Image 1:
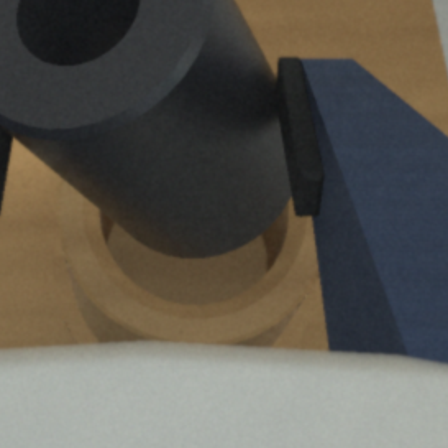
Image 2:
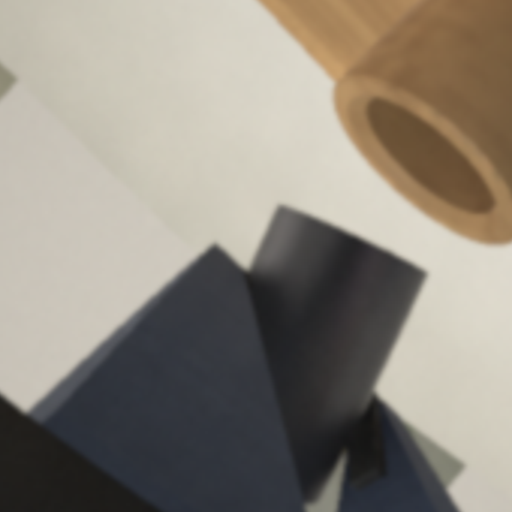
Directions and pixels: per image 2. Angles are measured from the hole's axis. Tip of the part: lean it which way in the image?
Right
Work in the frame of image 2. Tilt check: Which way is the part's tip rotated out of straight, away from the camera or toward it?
The tip is rotated 9° toward the camera.
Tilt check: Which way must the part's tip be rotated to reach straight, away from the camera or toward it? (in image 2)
The tip must be rotated 9° away from the camera.
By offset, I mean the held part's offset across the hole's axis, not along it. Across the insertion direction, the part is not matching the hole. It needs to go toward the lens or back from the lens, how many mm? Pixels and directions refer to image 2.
Toward the lens, 0.9 mm.
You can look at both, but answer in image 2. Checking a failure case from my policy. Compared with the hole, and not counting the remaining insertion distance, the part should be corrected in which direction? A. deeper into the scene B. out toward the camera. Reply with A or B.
B
